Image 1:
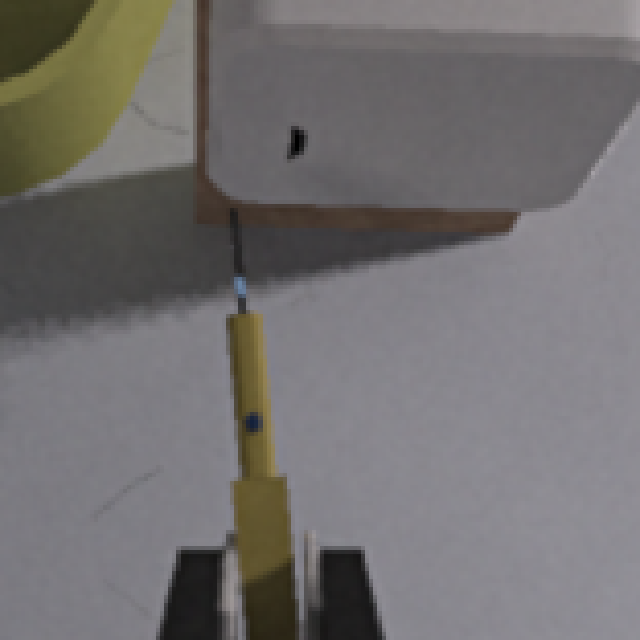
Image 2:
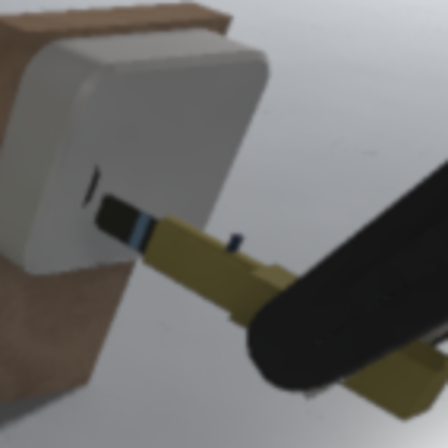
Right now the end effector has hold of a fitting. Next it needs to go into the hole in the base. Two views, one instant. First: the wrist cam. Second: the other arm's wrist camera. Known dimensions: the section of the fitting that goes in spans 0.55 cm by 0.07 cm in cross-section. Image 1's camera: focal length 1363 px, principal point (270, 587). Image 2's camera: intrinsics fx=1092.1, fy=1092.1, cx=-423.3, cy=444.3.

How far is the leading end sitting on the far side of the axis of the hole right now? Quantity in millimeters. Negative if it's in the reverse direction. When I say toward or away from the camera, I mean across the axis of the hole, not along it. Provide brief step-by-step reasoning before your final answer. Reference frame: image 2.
Image 2: leading end at (99, 207), hole at (92, 187)
Image 1: leading end at (233, 215), hole at (297, 143)
Let g be the gap along the axis, d the offset away from image 2's camera, and s the offset downward in image 2
s ≈ 1.9 mm
In image 2 it looks 2.4 mm out along the axis: 0.79 g + 0.61 d = 2.4
In image 1 it looks -5.6 mm across the axis (right is positive): 0.87 d - 0.5 s = -5.6
Solving: g = 7.2 mm, d = -5.3 mm
=> -5.3

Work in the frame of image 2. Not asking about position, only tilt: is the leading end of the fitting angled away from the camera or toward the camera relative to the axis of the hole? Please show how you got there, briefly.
Leading end at (99, 207)
30 mm back along its center line: (290, 313)
If it were straight, that would be at (278, 309)
The difference has a component of 14.1 px away from the camera
At about 4.25 px/mm, that's 14.1 / 4.25 = 3.3 mm
Its tail end leans asin(3.3 / 30) = 6° that way, so its leading end points toward the camera
=> Toward
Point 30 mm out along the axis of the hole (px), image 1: (295, 466)
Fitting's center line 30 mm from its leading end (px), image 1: (264, 546)
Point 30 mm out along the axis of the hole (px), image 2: (259, 280)
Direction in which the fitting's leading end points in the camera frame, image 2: [-0.46, -0.58, 0.67]
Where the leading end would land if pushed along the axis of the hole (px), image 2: (63, 187)
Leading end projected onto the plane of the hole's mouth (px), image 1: (235, 138)

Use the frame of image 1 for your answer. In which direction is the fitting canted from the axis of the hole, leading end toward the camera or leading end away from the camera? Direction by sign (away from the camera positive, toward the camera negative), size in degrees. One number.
-3
